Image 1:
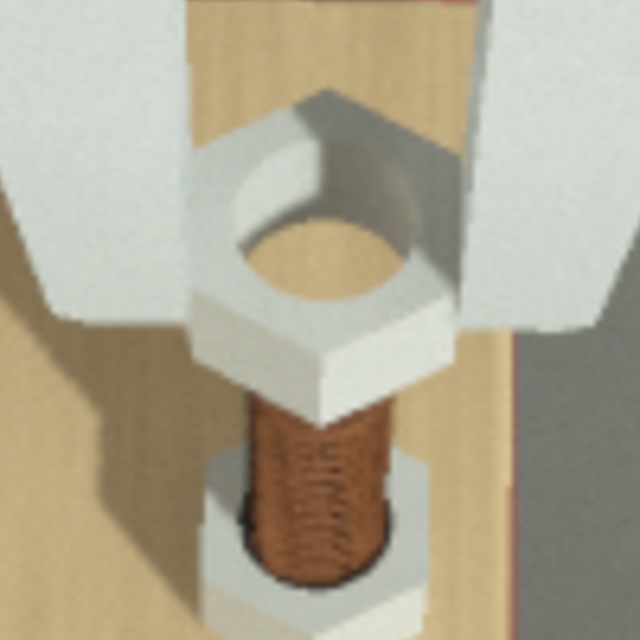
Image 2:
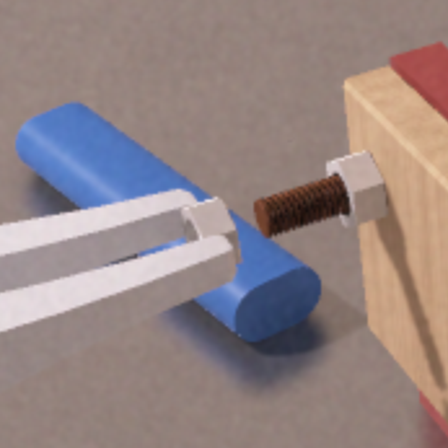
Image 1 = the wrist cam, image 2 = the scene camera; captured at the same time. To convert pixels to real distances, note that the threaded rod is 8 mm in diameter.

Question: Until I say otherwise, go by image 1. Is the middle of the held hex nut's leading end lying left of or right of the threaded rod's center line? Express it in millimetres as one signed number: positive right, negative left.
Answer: 0.0
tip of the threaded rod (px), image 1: [321, 369]
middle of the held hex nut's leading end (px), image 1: [323, 297]
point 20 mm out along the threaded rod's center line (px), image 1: [328, 140]
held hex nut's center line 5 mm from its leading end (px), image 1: [324, 241]
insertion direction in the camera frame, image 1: [0.00, 0.33, 0.94]
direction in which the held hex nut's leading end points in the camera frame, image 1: [0.01, 0.33, 0.94]
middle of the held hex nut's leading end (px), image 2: [227, 230]
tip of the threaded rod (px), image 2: [261, 219]
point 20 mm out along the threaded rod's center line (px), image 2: [162, 250]
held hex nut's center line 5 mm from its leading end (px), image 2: [203, 238]
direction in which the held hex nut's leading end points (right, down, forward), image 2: [0.93, -0.32, 0.20]
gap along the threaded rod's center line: 6.8 mm
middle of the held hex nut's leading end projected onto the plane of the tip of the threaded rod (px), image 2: [261, 219]
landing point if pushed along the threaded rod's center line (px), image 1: [321, 369]
